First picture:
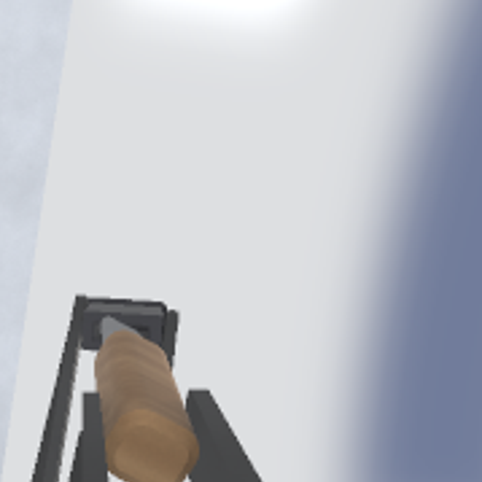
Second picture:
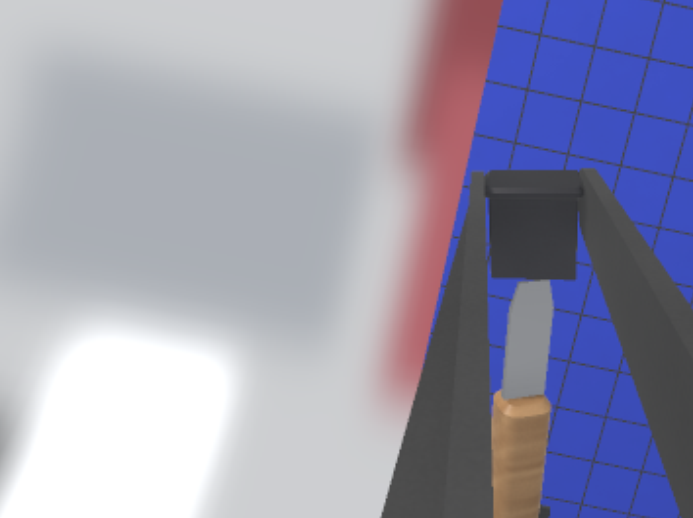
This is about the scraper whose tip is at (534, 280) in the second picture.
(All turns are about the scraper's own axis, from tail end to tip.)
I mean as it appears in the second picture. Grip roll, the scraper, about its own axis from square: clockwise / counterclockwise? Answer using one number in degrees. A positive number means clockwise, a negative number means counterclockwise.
-30

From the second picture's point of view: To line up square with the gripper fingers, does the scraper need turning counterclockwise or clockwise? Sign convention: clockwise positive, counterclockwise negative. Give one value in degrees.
30

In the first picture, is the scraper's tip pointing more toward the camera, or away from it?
Away

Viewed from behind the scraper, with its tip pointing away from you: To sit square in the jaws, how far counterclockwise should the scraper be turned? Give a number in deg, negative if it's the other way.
30
